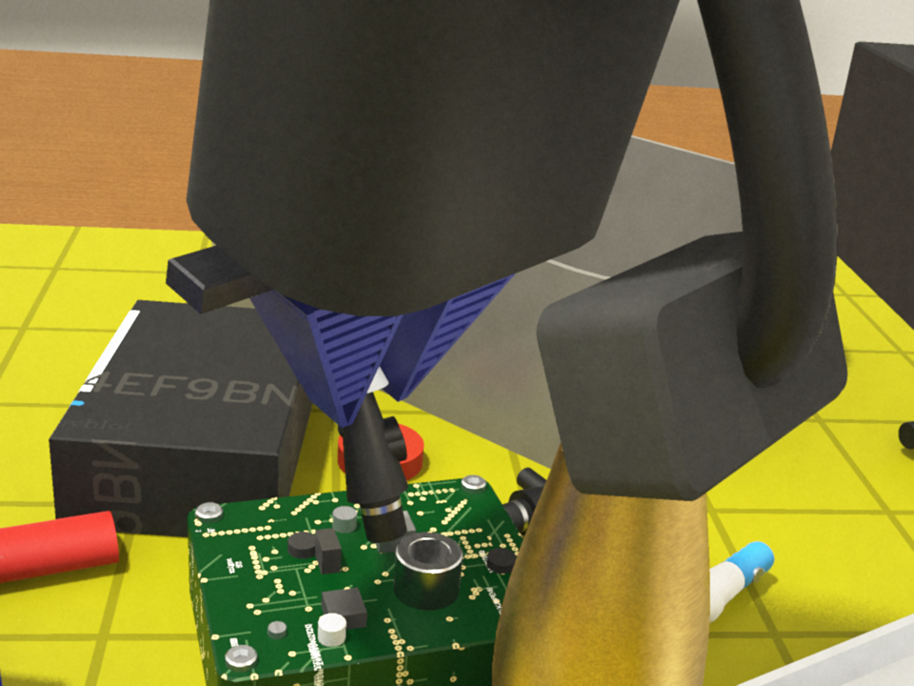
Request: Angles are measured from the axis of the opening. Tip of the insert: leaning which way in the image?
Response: Right
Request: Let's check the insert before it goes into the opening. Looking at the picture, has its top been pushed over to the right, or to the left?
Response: Left
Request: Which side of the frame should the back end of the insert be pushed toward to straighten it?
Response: Right
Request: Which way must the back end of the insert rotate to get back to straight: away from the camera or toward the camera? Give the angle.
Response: Toward the camera, 17°
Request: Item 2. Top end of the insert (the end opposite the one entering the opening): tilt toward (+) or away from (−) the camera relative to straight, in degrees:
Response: -17°
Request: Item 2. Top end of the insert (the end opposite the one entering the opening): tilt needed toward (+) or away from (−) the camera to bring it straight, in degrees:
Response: 17°
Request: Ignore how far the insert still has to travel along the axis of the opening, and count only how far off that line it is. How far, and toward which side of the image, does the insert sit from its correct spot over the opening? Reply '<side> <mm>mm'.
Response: left 10.1mm
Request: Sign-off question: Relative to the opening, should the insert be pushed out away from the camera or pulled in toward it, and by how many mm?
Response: Out away from the camera, 6.6 mm
